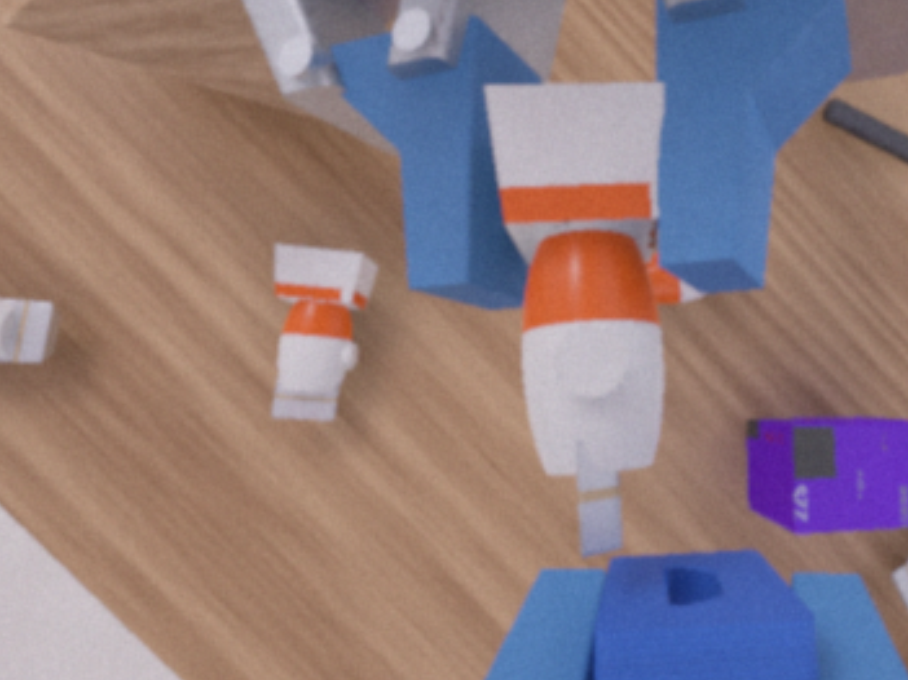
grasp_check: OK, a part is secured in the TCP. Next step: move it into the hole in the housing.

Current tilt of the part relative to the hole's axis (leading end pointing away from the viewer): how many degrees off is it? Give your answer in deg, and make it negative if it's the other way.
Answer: 0
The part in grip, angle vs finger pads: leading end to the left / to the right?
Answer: right
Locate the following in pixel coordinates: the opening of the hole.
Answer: (693, 581)
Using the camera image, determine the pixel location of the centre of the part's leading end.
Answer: (603, 541)
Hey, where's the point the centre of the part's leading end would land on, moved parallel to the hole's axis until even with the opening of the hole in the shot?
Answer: (604, 591)
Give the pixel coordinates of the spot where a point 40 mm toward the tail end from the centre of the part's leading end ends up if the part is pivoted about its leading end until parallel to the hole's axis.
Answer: (596, 146)
